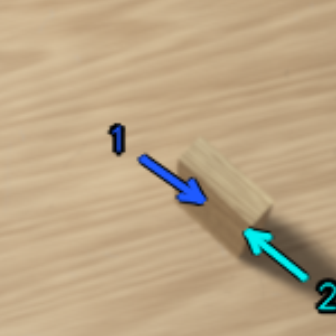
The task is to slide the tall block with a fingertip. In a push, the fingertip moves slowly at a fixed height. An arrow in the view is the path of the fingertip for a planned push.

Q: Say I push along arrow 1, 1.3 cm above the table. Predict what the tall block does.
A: It slides along with almost no turn.

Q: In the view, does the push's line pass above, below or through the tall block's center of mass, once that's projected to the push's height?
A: Through it

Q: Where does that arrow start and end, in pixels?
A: From (143, 159) to (200, 199)
